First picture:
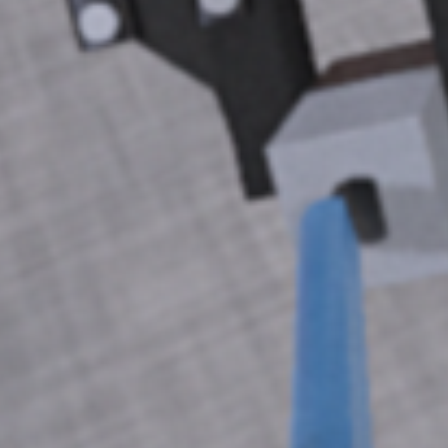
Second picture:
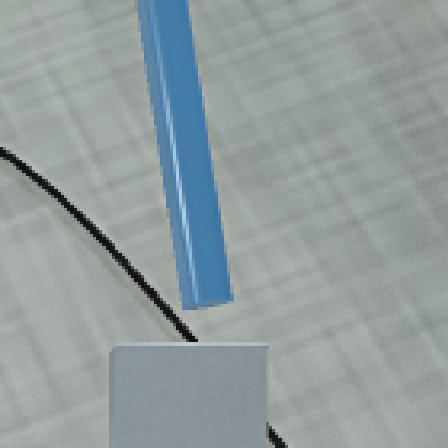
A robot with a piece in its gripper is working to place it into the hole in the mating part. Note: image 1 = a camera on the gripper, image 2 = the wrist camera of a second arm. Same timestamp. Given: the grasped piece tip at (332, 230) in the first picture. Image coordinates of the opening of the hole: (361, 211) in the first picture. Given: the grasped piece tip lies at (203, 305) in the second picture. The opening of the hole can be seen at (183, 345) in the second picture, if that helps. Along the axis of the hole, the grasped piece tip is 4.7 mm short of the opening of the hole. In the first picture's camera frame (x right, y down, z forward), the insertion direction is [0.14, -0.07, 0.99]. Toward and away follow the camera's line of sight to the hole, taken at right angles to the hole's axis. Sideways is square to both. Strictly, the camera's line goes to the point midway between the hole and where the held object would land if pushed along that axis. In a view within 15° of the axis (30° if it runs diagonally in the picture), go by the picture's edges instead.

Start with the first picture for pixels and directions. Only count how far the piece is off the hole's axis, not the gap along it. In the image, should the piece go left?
No

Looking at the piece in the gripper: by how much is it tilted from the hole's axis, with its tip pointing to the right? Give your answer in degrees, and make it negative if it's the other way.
-9

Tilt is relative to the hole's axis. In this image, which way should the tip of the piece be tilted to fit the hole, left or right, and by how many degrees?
Right, 9 degrees

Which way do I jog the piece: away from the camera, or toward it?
toward

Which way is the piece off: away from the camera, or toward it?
away

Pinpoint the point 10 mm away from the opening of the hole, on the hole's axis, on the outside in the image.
(347, 242)

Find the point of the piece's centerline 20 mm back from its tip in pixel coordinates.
(334, 306)

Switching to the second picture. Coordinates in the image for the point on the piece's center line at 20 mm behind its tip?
(177, 135)

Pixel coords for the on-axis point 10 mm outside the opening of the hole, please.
(183, 259)

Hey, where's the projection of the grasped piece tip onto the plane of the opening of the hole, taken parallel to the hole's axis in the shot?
(203, 345)

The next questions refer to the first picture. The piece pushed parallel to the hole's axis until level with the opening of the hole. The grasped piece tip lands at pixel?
(339, 215)
